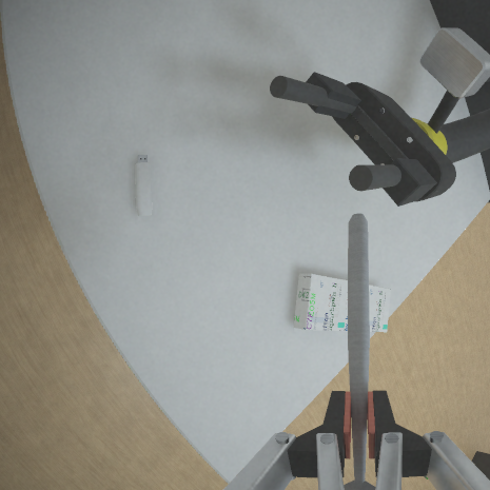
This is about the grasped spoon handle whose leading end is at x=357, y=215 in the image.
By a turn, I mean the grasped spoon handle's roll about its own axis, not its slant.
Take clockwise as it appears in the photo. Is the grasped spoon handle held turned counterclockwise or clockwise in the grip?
Counterclockwise
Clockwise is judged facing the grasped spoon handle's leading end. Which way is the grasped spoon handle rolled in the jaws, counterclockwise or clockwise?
Clockwise
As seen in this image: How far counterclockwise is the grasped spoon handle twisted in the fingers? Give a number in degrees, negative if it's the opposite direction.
21
